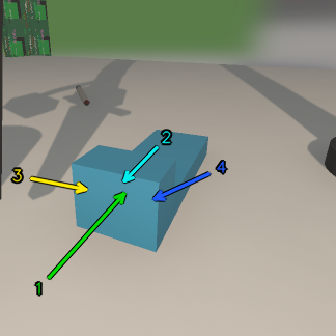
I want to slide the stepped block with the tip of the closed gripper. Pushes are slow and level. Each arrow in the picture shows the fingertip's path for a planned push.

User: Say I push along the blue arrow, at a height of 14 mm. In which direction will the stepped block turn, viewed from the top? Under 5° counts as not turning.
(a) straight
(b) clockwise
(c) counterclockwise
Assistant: b
